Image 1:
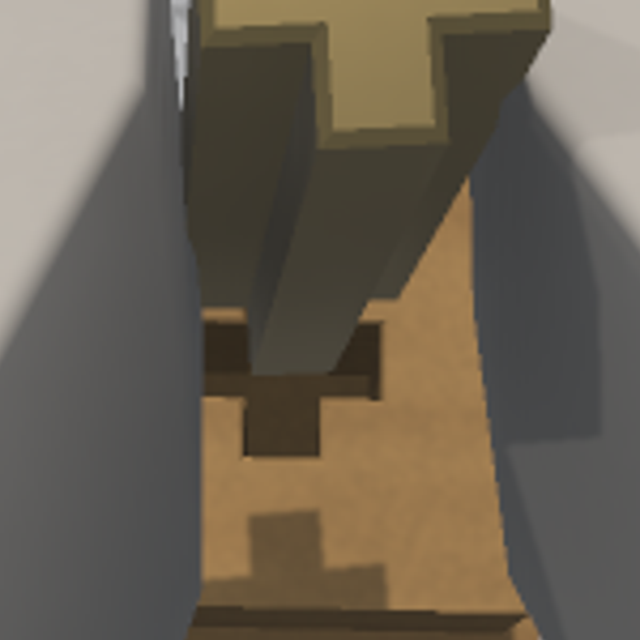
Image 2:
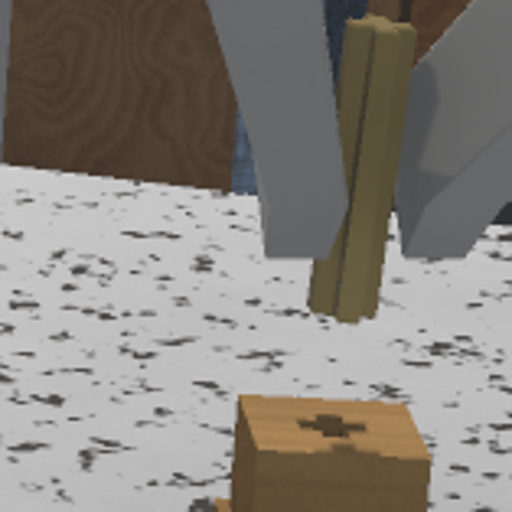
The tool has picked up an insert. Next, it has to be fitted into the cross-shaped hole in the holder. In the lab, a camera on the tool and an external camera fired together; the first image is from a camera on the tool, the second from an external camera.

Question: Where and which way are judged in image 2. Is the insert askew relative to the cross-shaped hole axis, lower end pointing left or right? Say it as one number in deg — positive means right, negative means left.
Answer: -2.9
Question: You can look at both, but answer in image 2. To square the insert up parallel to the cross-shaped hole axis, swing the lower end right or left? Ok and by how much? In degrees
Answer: right, 2.9°
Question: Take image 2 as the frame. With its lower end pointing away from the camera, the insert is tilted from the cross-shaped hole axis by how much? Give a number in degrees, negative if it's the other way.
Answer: +0.3
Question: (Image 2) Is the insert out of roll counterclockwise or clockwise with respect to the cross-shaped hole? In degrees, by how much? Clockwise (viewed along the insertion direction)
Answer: counterclockwise, 4.2°
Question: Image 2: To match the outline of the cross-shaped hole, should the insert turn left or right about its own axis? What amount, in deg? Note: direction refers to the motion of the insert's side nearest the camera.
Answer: left, 4.2°
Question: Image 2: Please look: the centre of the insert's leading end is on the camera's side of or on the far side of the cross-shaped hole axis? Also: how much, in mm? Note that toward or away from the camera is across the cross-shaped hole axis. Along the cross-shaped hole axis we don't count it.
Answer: far side, 1.3 mm
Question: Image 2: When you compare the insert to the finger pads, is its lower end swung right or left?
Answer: left
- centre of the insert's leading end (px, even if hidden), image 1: [285, 267]
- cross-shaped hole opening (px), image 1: [283, 360]
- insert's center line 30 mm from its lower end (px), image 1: [339, 87]
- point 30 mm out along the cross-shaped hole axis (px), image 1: [286, 226]
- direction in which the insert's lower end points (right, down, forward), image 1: [0.04, 0.12, 0.99]
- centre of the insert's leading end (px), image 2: [341, 313]
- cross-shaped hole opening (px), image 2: [332, 426]
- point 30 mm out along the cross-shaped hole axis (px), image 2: [350, 219]
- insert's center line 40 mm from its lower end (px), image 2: [380, 37]
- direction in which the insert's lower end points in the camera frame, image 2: [-0.09, 0.97, 0.22]
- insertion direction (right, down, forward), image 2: [-0.04, 0.98, 0.21]
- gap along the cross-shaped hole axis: 15.9 mm
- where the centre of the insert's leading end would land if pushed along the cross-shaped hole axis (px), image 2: [331, 422]
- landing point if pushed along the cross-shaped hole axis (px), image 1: [283, 333]
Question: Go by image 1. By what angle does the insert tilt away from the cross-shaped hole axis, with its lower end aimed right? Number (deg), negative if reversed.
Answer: -2.8
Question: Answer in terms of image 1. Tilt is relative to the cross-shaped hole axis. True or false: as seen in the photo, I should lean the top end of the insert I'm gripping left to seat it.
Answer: True
